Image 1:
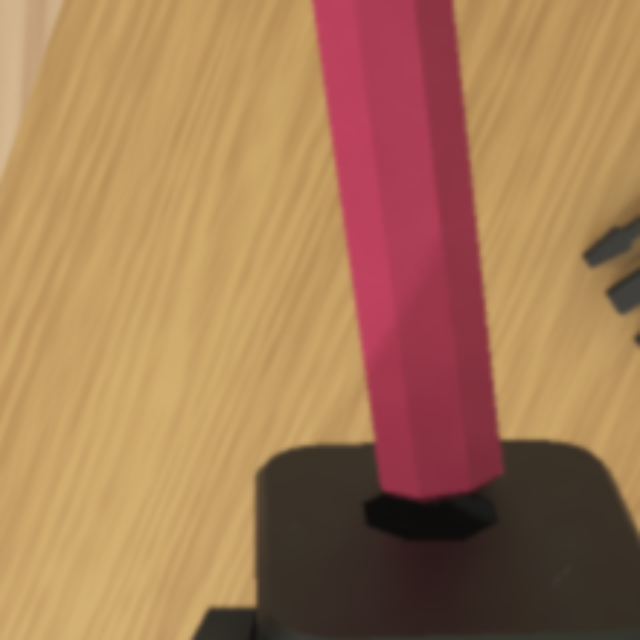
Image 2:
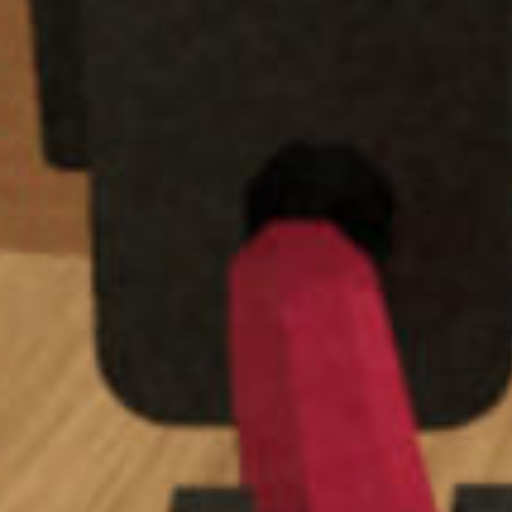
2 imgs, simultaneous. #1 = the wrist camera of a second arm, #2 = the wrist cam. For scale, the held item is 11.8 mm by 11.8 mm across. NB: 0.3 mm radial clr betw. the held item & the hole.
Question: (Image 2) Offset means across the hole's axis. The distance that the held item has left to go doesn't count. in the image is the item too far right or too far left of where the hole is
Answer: too far left
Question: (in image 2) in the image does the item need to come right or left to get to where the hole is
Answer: right
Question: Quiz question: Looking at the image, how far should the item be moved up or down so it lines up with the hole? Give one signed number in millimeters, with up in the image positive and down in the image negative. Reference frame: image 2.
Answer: +5.9 mm
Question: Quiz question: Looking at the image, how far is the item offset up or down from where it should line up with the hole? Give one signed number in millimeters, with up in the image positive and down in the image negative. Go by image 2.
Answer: -5.9 mm
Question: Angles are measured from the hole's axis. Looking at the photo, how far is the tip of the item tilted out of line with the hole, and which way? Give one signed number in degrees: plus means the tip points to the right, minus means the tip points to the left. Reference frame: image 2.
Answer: -8°
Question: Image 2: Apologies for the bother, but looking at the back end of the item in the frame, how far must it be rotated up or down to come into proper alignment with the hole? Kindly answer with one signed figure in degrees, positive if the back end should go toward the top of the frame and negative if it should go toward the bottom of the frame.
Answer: +2°
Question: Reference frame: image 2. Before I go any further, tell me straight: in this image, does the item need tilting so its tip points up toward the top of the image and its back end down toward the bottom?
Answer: No
